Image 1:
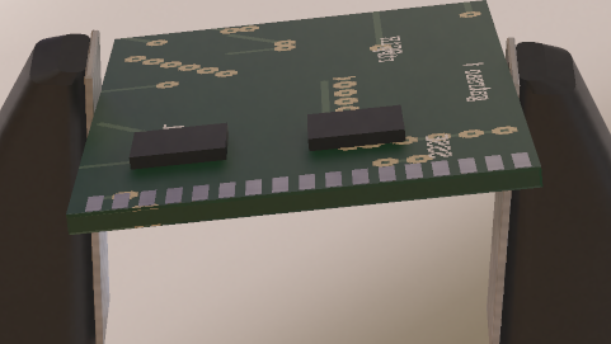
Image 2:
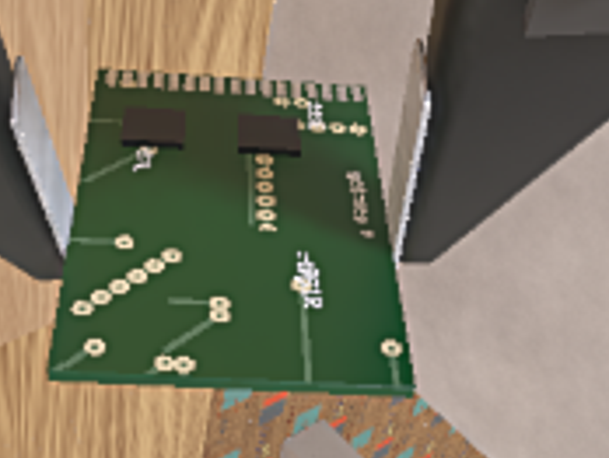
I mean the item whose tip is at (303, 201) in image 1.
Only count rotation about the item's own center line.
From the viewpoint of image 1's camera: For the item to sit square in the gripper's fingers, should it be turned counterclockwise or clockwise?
clockwise
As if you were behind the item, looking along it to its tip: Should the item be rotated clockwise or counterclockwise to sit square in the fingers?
counterclockwise
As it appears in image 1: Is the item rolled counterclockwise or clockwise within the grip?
counterclockwise
